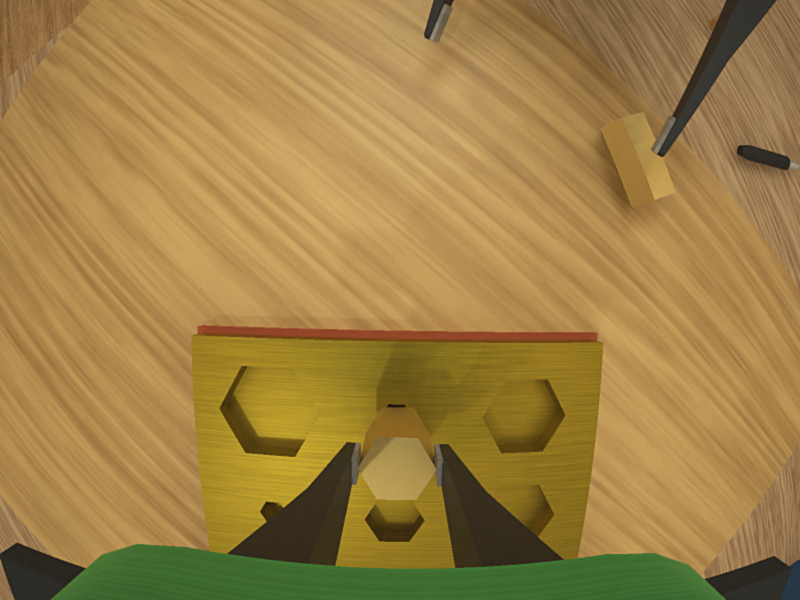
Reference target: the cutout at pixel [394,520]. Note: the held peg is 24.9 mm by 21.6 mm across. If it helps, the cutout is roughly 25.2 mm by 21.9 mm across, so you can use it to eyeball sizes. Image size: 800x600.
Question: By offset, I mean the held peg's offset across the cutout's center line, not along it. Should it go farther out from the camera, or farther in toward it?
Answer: Farther out from the camera, 39.2 mm.

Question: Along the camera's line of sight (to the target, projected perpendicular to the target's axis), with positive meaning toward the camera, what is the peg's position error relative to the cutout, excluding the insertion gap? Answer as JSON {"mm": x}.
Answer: {"mm": 39.2}

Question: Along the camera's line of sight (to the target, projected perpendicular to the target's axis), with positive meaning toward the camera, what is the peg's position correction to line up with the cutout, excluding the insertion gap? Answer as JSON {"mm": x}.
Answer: {"mm": -39.2}
